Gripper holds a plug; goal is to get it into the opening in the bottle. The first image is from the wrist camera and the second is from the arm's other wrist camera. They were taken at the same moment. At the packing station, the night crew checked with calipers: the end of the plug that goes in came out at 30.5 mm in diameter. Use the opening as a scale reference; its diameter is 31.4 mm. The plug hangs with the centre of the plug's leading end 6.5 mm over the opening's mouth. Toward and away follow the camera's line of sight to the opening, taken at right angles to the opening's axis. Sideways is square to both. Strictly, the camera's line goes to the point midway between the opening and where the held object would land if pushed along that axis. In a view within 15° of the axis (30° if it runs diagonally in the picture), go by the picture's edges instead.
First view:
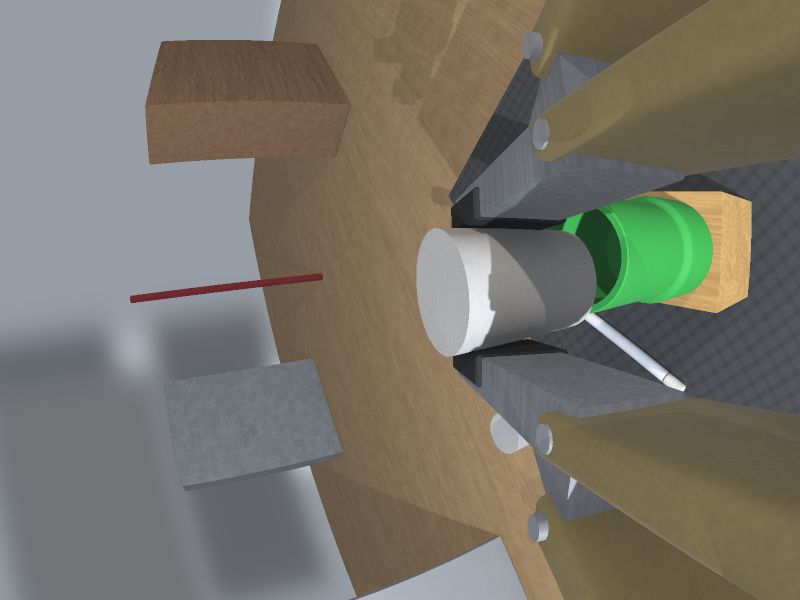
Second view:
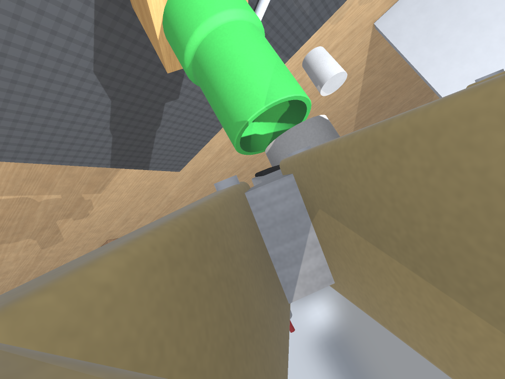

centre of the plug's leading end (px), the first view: [563, 278]
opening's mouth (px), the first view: [578, 254]
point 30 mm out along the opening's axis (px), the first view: [507, 260]
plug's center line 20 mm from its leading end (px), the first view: [507, 285]
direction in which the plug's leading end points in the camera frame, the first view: [0.95, -0.11, 0.30]
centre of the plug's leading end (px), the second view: [295, 135]
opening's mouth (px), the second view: [273, 128]
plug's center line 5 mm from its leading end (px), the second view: [301, 146]
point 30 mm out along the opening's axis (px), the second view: [312, 189]
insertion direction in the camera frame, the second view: [-0.47, -0.83, 0.30]
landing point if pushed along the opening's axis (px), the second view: [287, 123]
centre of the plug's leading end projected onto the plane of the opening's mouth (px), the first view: [575, 277]
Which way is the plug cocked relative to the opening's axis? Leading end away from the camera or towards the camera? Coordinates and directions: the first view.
towards
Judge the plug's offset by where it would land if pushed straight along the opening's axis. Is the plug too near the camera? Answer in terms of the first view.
No
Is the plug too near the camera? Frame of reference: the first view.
No
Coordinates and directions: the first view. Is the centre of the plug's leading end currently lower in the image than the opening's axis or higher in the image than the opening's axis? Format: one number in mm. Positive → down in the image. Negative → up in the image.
+7
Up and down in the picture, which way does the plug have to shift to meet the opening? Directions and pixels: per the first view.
Up
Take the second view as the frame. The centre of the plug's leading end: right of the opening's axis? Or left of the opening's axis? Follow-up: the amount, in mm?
6 mm right
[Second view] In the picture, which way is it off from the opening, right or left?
right
